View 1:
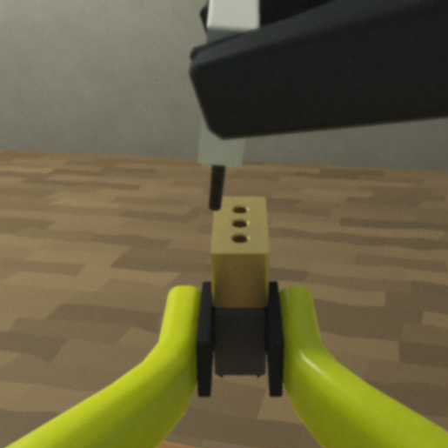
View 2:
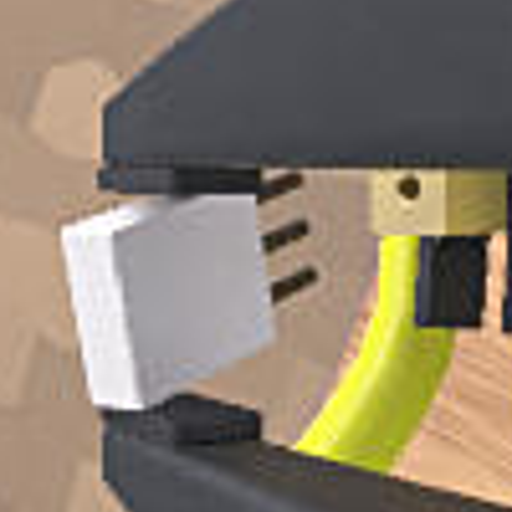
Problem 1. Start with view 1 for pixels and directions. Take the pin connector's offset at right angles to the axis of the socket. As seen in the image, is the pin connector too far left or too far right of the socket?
Too far left
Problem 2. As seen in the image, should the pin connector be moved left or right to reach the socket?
Right
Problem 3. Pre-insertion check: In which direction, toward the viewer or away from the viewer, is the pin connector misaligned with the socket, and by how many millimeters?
Toward the viewer, 8.8 mm
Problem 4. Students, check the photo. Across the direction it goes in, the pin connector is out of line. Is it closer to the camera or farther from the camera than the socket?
Closer
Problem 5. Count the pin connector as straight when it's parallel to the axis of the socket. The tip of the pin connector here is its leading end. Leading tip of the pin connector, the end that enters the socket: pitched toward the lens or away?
Away
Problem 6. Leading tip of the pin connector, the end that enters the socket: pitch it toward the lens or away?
Toward the lens
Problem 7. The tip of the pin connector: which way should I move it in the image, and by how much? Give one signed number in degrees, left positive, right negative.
-6°
